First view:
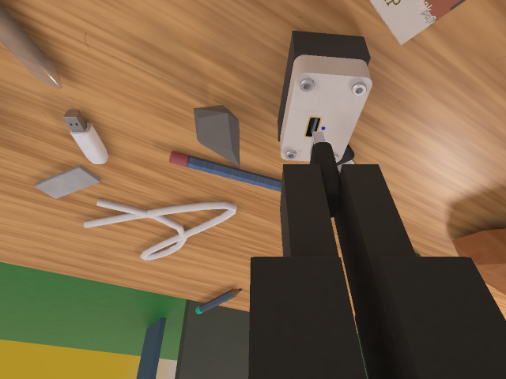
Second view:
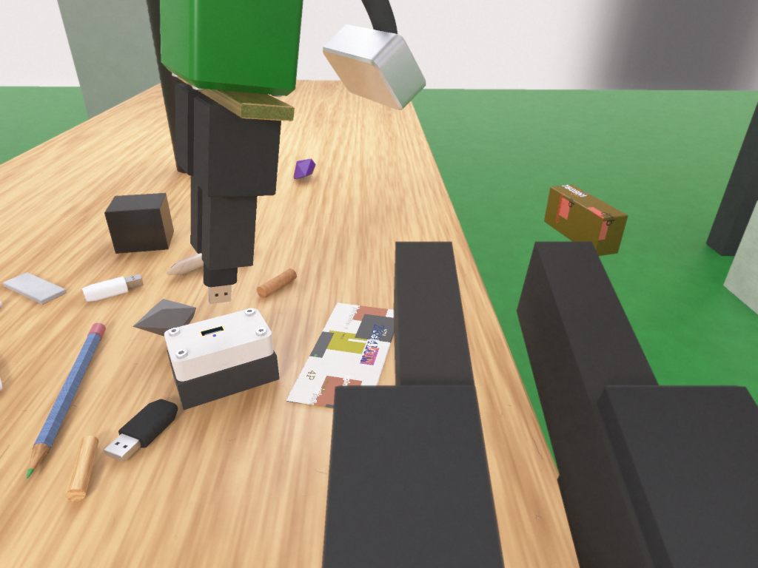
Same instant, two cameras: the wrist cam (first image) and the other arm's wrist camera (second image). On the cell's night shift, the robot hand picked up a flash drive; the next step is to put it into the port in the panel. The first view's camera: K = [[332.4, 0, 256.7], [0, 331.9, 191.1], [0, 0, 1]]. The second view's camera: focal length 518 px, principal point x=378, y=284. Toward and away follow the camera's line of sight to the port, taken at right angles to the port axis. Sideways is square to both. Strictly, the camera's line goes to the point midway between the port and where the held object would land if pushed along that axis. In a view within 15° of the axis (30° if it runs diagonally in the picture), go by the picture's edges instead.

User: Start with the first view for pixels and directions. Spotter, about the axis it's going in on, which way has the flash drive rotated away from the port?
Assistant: Counterclockwise

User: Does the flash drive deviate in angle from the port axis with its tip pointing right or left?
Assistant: left

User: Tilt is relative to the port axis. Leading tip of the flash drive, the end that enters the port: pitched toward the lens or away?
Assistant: Away

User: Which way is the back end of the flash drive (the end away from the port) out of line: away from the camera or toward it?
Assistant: Toward it

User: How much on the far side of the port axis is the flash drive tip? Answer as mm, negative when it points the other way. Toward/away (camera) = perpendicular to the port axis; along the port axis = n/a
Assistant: -7

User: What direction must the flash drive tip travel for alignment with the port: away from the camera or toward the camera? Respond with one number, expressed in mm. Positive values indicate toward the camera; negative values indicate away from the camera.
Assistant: -7

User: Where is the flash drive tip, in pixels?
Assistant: x=316, y=142

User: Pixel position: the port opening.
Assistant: x=312, y=127

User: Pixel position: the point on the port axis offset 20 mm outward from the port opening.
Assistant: x=316, y=157

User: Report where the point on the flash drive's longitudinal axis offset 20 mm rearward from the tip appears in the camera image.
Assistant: x=322, y=171

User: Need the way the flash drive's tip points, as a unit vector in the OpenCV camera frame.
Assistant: [0.00, -0.69, 0.72]

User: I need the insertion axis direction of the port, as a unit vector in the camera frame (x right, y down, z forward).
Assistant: [0.02, -0.80, 0.59]

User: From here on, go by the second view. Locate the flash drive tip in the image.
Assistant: x=219, y=301

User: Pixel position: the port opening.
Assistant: x=212, y=331

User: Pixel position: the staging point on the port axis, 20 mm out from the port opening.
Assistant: x=206, y=302

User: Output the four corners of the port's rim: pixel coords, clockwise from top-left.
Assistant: x=200, y=331, x=222, y=326, x=224, y=330, x=202, y=336

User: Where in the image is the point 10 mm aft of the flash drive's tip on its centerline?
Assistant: x=220, y=286

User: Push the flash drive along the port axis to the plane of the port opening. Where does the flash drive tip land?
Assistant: x=224, y=326

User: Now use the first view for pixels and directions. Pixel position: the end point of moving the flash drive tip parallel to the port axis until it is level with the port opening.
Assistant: x=312, y=116

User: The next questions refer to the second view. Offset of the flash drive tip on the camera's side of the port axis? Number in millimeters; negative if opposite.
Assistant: -2

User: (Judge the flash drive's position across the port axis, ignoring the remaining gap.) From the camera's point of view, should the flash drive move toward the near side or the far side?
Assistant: Toward the near side.

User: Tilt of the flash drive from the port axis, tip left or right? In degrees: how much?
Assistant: 10° left

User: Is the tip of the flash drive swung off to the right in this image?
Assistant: No.
